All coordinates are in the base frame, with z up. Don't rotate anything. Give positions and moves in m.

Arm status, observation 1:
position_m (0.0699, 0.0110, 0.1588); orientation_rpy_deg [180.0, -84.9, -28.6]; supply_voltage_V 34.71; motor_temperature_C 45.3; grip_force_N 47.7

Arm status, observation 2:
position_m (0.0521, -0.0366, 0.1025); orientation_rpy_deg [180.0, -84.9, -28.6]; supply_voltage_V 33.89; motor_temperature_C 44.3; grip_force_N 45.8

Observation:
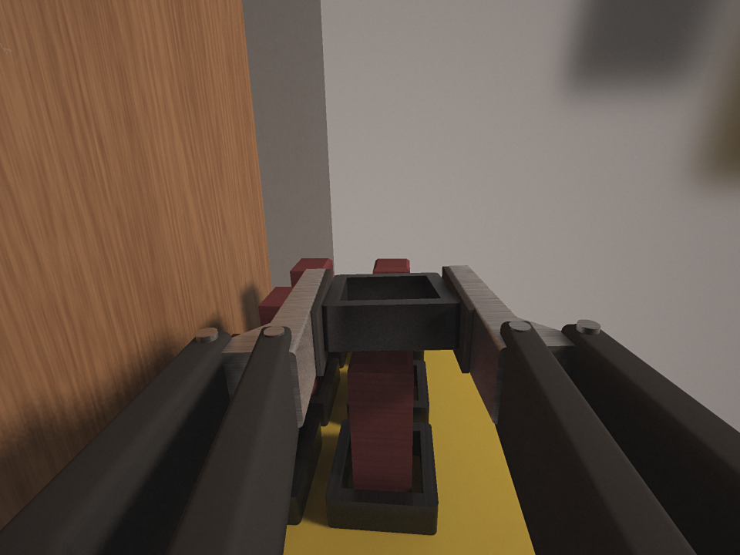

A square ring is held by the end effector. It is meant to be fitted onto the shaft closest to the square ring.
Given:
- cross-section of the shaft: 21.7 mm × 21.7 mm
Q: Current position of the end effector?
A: (0.0521, -0.0366, 0.1025)

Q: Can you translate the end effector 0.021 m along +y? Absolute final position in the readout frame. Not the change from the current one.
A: (0.0521, -0.0156, 0.1025)
